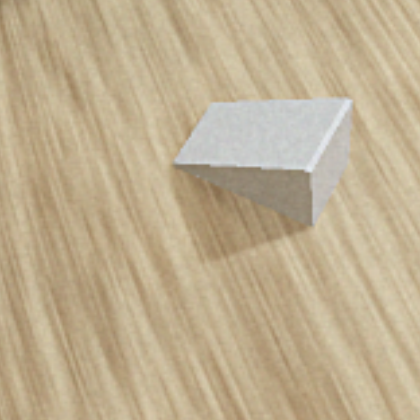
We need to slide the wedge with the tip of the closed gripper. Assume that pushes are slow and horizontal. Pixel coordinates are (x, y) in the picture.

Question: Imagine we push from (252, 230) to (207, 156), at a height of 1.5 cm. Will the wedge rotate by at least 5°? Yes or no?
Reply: Yes
